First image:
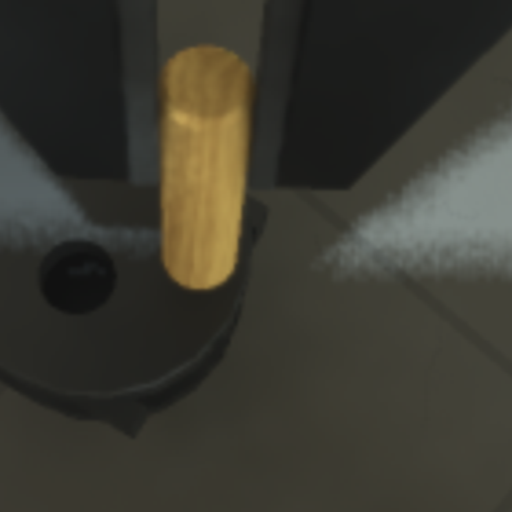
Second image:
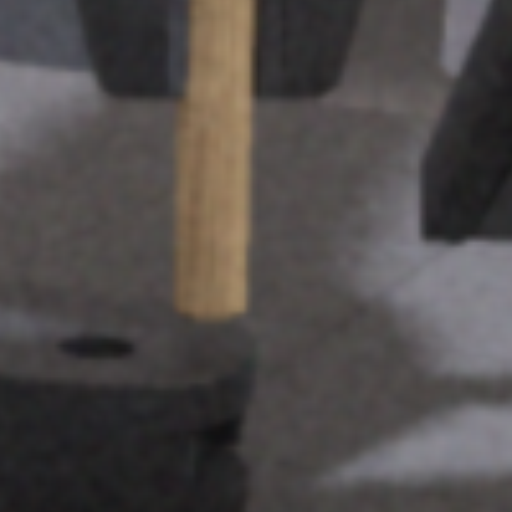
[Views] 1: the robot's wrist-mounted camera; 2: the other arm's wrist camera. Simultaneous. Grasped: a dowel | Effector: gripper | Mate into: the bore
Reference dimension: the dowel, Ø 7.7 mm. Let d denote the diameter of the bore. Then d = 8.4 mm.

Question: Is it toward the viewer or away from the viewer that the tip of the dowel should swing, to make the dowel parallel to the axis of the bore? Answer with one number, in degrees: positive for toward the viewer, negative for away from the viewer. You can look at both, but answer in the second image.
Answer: -7.4
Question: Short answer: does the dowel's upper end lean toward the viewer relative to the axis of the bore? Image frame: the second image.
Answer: no
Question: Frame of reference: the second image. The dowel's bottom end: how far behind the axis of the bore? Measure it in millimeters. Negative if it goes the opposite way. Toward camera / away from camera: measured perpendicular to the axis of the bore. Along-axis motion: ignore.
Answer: 5.4
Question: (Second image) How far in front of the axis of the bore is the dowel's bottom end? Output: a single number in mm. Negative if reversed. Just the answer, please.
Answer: -5.4
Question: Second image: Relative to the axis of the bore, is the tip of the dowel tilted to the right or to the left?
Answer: right
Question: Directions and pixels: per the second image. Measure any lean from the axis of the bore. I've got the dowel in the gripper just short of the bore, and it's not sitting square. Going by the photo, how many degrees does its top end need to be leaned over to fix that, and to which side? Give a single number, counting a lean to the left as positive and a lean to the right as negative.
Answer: -2.5°
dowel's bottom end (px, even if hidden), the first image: (199, 257)
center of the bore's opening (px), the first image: (77, 276)
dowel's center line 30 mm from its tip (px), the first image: (205, 113)
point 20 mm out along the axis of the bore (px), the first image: (59, 221)
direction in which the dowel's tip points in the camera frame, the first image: [-0.03, 0.34, 0.94]
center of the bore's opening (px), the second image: (95, 347)
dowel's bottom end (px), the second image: (209, 314)
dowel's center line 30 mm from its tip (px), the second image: (215, 33)
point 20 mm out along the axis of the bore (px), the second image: (104, 163)
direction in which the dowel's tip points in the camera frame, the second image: [0.00, 0.97, 0.23]
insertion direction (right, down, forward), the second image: [-0.04, 0.93, 0.36]
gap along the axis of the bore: 2.7 mm
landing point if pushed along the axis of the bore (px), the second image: (207, 338)
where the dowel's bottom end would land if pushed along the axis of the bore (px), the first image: (199, 264)
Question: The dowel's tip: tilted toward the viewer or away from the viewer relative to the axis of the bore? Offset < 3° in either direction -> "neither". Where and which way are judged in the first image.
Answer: toward
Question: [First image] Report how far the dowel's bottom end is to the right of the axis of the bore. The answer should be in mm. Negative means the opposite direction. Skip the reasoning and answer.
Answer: 13.2
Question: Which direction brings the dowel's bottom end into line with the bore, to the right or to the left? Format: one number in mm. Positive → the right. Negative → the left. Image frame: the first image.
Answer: -13.2
